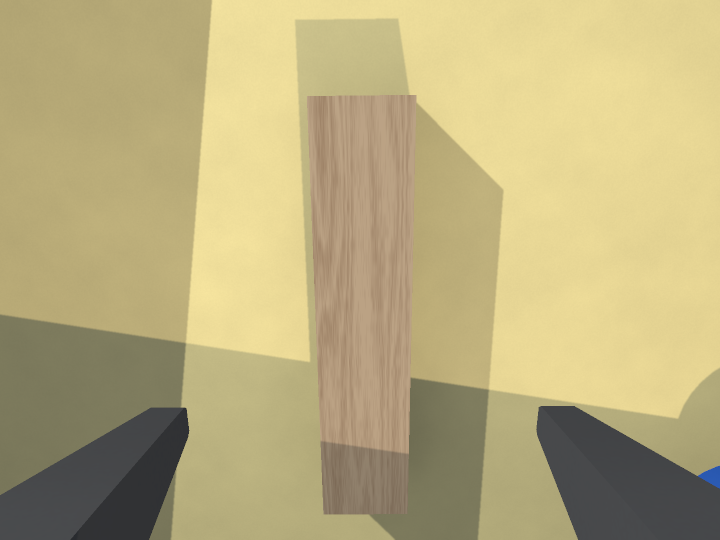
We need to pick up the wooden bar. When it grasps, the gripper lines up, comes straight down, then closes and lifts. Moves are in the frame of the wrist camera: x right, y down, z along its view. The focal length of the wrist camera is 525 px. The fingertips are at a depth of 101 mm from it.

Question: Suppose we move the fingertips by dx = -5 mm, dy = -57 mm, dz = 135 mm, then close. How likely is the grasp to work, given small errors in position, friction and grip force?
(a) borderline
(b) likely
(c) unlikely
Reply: b

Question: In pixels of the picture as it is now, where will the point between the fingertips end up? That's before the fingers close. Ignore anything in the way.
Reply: [349, 207]

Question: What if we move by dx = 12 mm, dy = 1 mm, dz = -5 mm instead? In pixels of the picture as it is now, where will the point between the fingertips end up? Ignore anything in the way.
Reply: [427, 431]

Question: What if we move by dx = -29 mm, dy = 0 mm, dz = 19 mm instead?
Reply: [233, 395]

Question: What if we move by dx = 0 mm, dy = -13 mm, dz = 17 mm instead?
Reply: [362, 340]

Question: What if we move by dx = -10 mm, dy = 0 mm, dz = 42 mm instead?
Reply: [326, 375]
